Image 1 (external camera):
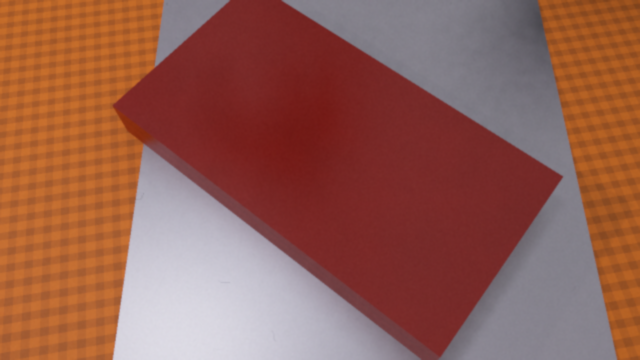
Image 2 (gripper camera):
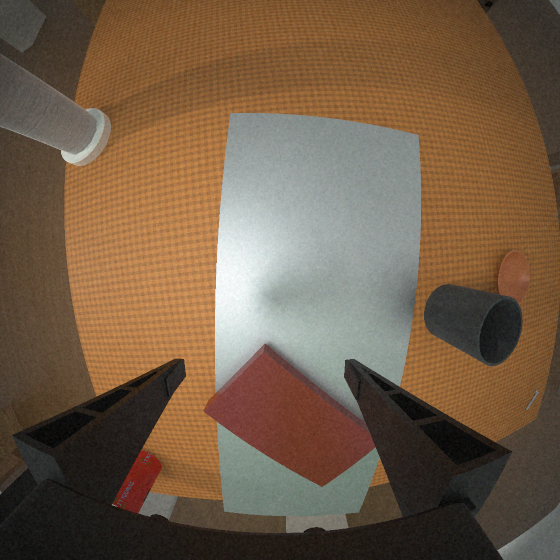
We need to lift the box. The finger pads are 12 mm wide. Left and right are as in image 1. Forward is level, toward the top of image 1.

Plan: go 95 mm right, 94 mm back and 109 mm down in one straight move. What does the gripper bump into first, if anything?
Nothing
